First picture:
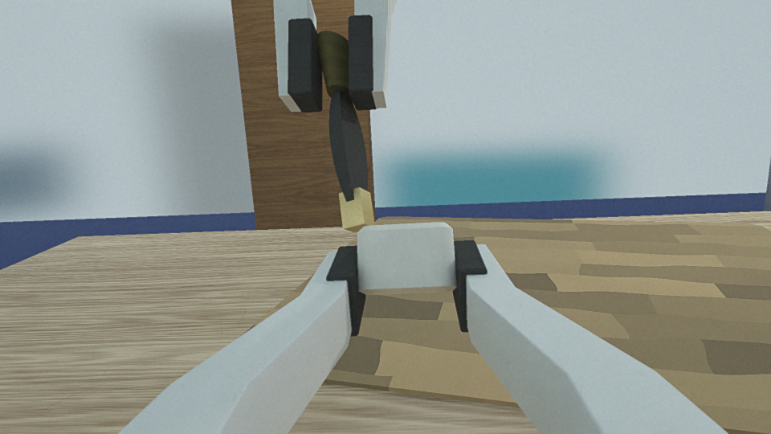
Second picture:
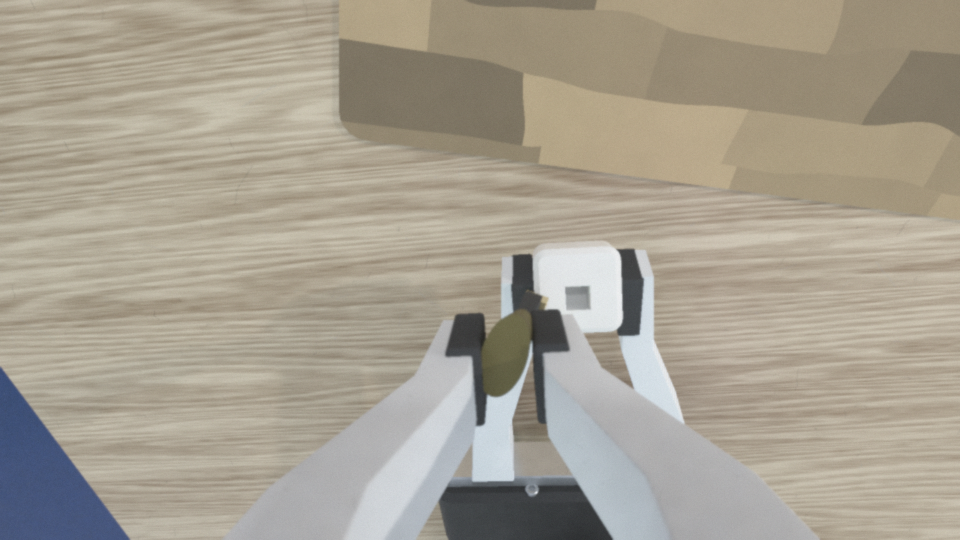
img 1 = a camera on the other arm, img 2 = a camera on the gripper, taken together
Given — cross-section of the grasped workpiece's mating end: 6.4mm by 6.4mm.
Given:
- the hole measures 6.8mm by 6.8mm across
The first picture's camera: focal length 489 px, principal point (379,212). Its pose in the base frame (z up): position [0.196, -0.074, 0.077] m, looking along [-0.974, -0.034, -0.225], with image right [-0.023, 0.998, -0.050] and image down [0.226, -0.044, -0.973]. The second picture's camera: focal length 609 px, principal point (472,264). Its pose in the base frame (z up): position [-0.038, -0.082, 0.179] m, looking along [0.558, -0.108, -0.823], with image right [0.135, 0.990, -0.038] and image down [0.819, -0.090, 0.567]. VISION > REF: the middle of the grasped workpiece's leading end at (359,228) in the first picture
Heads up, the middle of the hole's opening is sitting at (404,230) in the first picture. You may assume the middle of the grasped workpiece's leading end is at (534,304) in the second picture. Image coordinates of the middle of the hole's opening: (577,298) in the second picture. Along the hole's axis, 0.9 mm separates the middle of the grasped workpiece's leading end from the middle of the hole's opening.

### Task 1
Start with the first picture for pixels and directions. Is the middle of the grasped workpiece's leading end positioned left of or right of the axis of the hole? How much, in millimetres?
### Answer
12.1 mm left
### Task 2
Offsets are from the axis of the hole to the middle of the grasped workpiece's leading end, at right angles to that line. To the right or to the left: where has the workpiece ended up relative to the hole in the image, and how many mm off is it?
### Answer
To the left, 12.1 mm
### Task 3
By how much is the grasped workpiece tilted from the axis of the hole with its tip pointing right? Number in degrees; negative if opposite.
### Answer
6
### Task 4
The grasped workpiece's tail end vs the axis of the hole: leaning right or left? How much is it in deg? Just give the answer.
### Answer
6° left
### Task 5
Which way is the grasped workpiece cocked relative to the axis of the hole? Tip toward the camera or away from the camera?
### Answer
toward
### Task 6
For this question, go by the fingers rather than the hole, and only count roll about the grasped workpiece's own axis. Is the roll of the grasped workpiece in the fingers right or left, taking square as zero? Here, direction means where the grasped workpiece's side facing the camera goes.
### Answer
left
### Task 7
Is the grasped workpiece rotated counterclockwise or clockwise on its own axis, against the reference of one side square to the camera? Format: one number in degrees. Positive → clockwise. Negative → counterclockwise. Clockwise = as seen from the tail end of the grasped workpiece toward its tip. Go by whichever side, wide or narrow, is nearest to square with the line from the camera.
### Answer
26
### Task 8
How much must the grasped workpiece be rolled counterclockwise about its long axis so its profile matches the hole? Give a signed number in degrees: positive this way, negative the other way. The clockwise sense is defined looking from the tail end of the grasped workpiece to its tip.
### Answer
21
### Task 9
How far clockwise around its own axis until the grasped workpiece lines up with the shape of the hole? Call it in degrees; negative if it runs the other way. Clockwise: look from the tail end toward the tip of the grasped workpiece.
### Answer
-21
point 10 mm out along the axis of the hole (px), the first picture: (402,194)
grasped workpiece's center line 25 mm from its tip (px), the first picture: (348,143)
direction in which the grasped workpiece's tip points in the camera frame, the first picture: [0.14, 0.95, -0.27]
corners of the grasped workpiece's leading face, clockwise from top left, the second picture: (527,289), (549,297), (542,318), (520,311)
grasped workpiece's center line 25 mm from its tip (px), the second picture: (524,322)
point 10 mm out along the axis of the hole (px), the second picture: (580,306)
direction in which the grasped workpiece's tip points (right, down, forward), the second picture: [0.20, -0.11, 0.97]
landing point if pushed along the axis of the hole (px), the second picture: (534,303)
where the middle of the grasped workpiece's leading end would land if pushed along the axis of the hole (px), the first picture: (359,231)
